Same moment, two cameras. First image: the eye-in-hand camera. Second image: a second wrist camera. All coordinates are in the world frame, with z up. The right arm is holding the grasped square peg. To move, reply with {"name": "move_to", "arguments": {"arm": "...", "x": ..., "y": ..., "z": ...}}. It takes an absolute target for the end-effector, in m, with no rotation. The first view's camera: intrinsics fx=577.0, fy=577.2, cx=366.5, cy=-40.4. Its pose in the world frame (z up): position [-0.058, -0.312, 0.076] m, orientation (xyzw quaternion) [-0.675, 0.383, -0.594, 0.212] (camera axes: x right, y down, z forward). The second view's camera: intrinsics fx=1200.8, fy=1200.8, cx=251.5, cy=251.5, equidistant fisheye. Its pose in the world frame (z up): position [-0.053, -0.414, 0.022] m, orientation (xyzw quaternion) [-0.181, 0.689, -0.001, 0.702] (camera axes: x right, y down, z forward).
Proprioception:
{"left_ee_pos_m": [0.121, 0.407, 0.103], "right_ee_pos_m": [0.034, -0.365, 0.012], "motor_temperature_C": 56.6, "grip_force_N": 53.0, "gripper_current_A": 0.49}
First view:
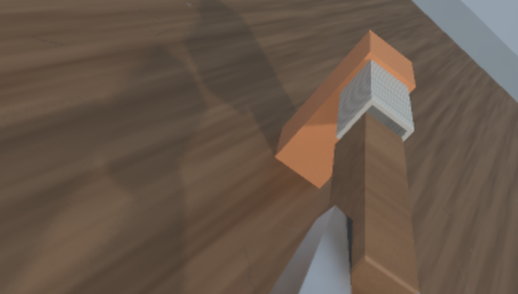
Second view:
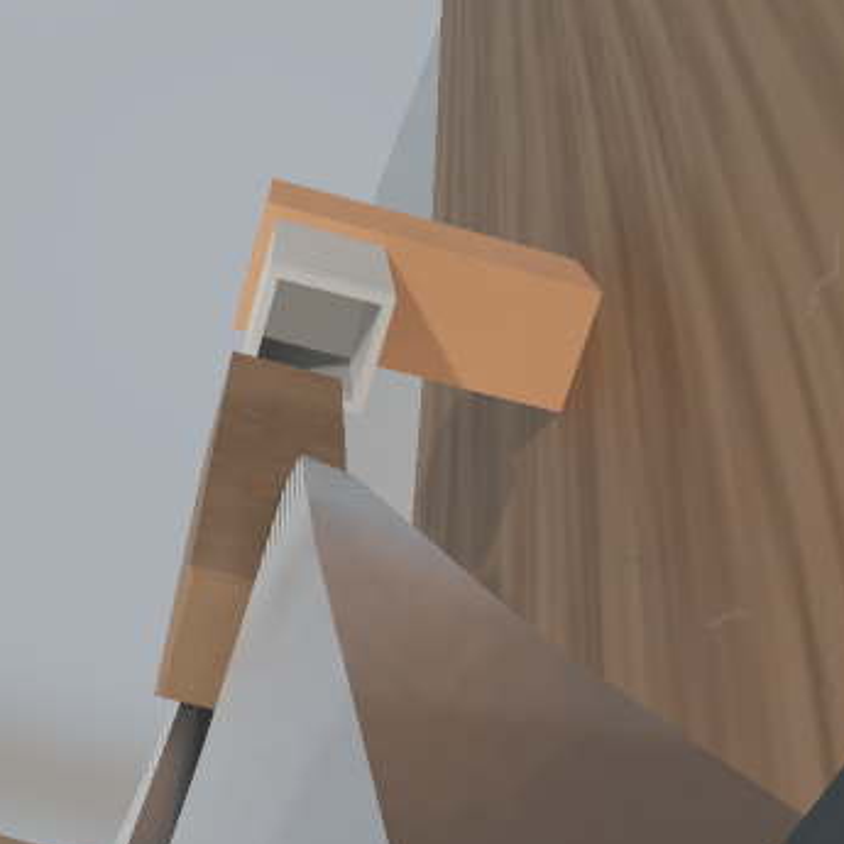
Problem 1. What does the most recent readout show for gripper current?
0.49 A

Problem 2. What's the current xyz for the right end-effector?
[0.034, -0.365, 0.012]

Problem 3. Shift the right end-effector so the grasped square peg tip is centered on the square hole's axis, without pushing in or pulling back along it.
{"name": "move_to", "arguments": {"arm": "right", "x": 0.034, "y": -0.370, "z": 0.009}}

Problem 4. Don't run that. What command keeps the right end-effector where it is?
{"name": "move_to", "arguments": {"arm": "right", "x": 0.034, "y": -0.365, "z": 0.012}}
